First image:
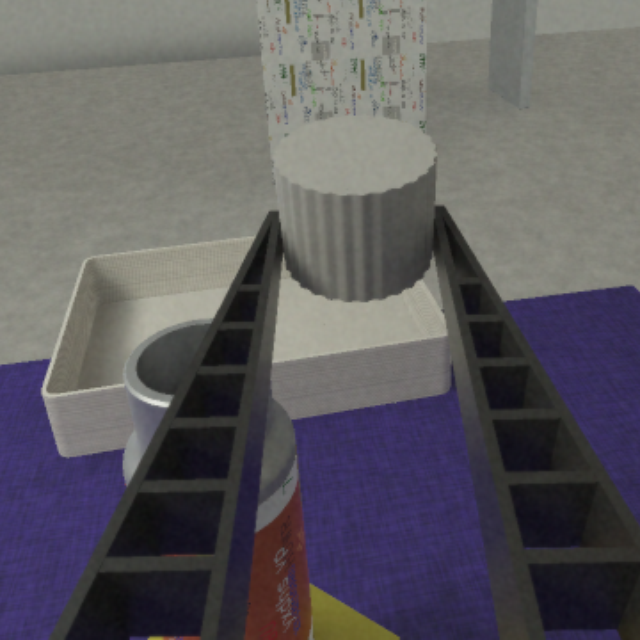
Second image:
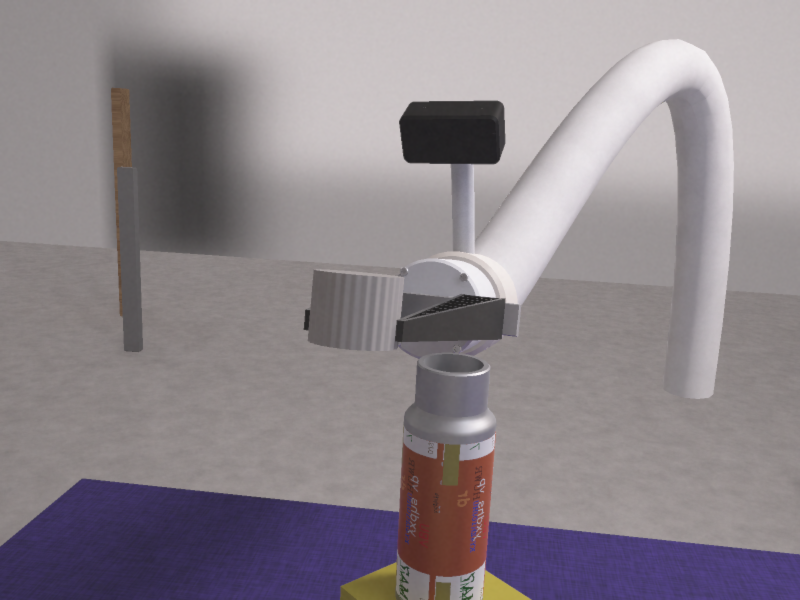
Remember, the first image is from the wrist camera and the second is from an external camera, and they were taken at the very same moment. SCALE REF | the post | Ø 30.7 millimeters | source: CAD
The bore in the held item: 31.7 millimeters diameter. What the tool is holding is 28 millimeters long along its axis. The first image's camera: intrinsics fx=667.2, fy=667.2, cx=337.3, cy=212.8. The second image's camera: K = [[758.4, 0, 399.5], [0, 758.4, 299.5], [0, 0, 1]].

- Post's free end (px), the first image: (196, 356)
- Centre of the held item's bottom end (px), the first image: (358, 252)
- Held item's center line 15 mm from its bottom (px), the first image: (356, 201)
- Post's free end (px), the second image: (453, 363)
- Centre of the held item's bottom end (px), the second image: (352, 344)
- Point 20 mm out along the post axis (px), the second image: (456, 316)
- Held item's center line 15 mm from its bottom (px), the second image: (356, 306)
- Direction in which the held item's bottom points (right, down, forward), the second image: [-0.09, 0.99, 0.06]
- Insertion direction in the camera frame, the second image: [-0.04, 0.97, 0.23]
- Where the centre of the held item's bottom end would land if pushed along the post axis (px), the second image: (352, 369)
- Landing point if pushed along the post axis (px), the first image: (359, 290)
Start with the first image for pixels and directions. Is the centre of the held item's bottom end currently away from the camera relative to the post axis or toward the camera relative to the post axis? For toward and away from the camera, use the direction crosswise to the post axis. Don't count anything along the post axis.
Away
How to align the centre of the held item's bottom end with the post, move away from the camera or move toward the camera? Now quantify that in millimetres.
20.2 mm toward
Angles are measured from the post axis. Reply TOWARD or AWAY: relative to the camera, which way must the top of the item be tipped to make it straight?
AWAY
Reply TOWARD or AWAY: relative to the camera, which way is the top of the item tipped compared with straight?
TOWARD
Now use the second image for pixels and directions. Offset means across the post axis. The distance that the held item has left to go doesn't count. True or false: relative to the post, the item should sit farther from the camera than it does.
True
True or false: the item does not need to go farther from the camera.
False
